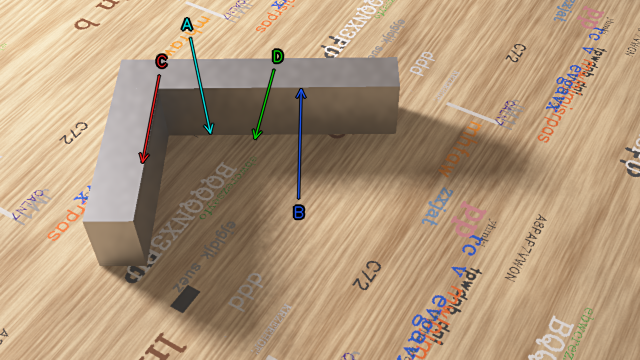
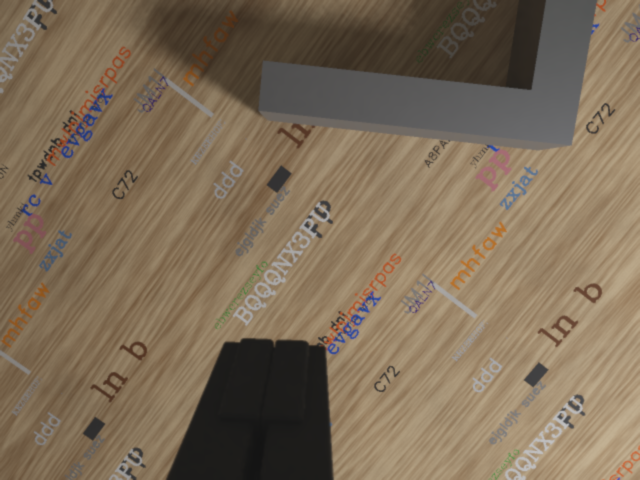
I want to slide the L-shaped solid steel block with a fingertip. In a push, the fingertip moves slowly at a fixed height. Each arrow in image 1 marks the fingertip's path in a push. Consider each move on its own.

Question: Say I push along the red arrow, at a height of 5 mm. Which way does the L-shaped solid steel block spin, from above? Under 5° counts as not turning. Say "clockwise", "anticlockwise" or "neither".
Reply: anticlockwise

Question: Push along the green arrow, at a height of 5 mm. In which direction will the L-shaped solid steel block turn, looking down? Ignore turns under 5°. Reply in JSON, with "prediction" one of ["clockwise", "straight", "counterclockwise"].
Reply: {"prediction": "clockwise"}
